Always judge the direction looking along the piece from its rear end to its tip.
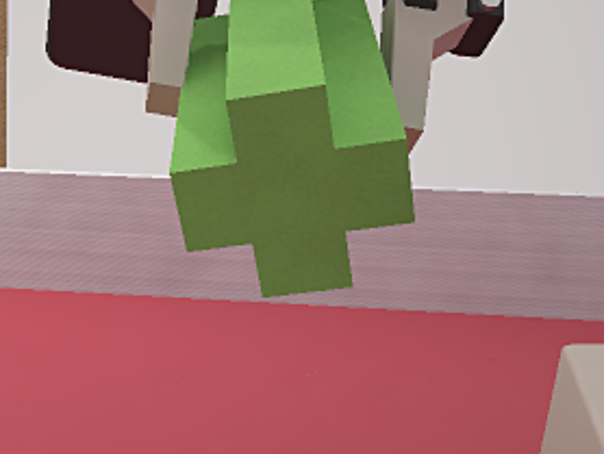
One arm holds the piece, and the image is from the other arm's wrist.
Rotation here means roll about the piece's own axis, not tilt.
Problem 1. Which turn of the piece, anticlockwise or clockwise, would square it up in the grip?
anticlockwise
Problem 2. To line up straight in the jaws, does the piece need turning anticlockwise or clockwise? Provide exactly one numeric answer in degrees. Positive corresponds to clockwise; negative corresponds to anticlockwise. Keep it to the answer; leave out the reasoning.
-21
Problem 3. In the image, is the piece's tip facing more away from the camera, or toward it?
toward
